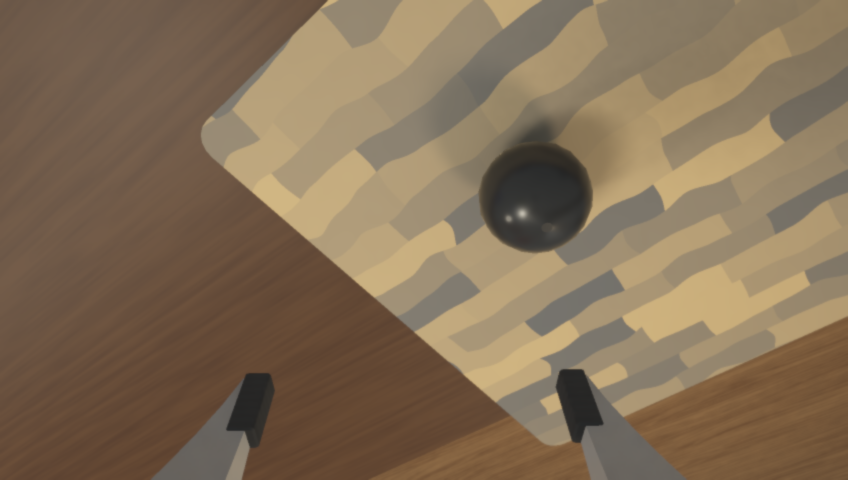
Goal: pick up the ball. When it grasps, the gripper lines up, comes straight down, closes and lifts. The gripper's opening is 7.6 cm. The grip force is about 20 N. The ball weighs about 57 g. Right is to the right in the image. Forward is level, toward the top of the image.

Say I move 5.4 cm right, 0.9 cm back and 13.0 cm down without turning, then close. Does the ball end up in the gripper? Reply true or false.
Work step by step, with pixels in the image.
Open fingertips: (447, 184) and (598, 183)
Their height above the table: 2.8 cm
Way in: clear.
The fingers overlap it by 2.8 cm from their tips.
Width at the pads: 5.4 cm
Once gripped, the pads press on it about 10° from head-on.
Weight: about 57 g
Center of mass: (534, 197), 0.8 cm horizontally from the middle of where it's gripped
The pads can hold that.
Answer: true
